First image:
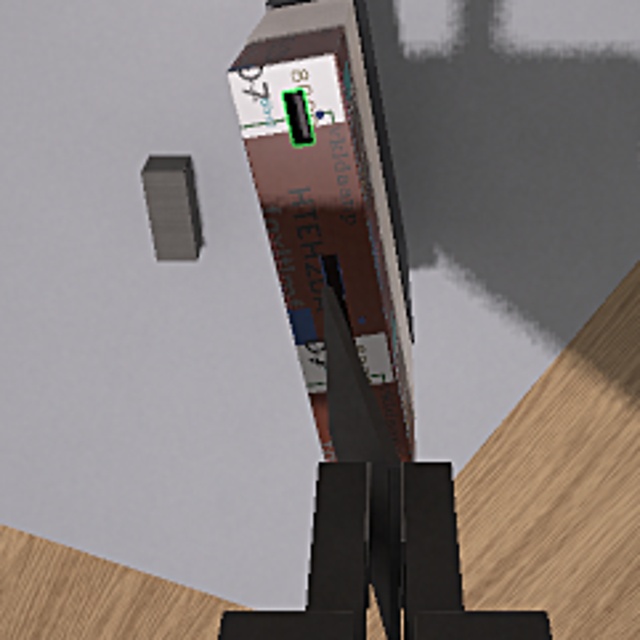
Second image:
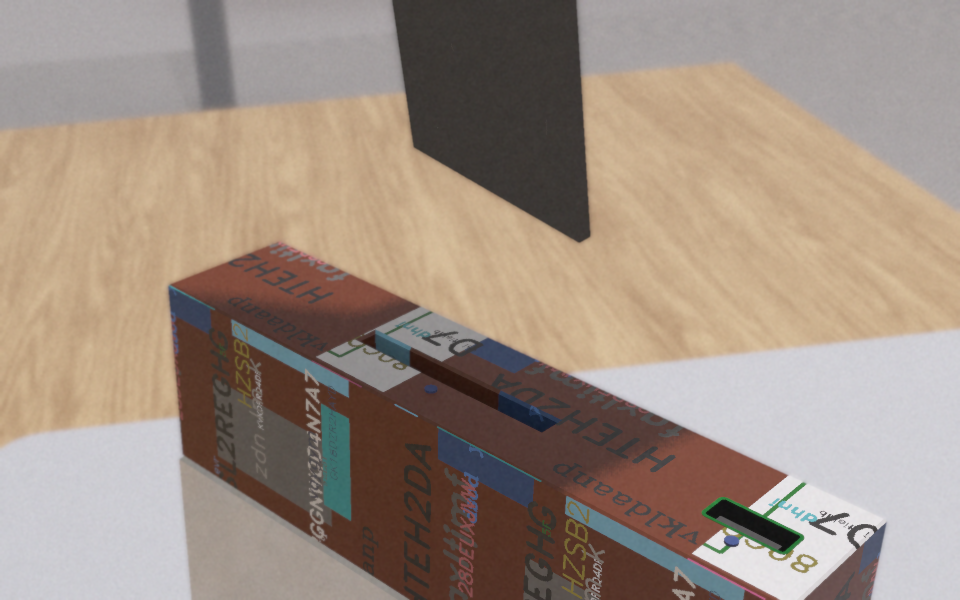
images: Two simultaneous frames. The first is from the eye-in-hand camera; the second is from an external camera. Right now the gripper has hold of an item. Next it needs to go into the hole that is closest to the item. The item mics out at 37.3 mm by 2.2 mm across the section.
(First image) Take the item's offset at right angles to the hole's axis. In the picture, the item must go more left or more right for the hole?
More right

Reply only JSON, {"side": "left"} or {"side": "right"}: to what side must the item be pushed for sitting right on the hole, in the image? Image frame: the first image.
{"side": "right"}

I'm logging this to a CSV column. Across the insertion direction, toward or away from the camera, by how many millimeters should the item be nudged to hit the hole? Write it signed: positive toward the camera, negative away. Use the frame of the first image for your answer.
-6.9

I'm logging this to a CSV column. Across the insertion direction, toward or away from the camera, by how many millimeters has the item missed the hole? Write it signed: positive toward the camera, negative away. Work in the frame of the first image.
6.9

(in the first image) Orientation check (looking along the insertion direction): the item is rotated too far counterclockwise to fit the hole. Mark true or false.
False

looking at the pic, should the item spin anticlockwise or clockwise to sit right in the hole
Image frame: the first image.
anticlockwise

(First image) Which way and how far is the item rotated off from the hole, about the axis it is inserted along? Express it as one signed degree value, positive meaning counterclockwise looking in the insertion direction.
-10°

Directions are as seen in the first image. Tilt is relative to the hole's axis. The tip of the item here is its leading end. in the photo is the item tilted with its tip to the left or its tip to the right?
left

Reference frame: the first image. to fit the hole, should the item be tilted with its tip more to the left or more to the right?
right

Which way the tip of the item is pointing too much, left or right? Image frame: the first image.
It points too much to the left.

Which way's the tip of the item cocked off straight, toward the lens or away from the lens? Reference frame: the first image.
Away

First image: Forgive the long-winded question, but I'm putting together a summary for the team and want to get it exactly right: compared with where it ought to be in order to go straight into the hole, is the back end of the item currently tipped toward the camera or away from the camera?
Toward

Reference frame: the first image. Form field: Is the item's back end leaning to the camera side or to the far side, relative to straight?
The back end leans 4° to the camera side.
